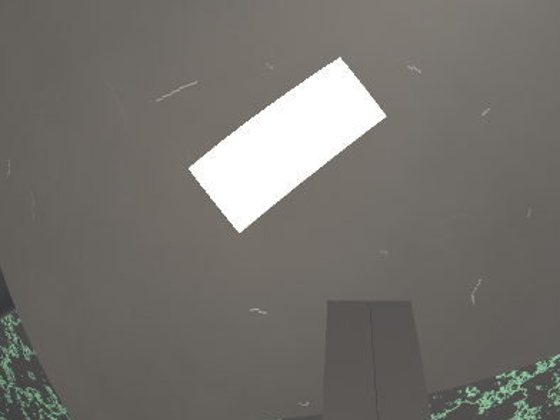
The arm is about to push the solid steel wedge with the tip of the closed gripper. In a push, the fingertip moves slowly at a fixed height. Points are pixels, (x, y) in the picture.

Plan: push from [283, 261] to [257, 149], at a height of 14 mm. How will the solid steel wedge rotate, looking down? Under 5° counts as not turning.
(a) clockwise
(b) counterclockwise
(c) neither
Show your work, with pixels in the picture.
In the picture, it goes mostly up.
The center of mass is at [274, 154].
The push's line passes left of the center of mass.
Pushing up, left of the center of mass, turns it clockwise.
Answer: a
